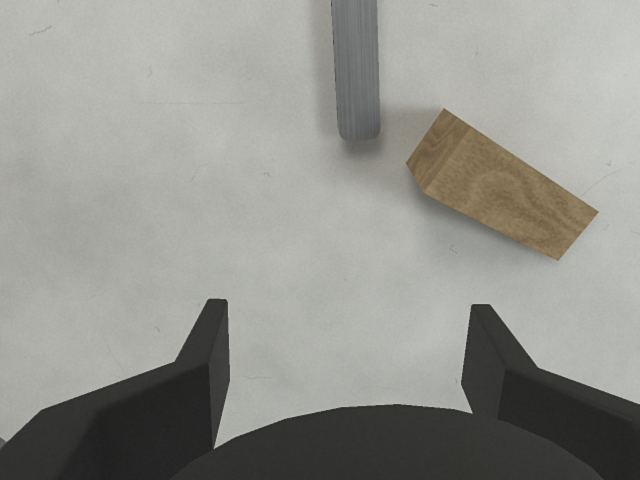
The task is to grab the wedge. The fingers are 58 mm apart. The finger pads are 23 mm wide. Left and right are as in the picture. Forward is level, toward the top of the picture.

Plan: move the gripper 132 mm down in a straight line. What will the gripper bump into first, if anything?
The wedge
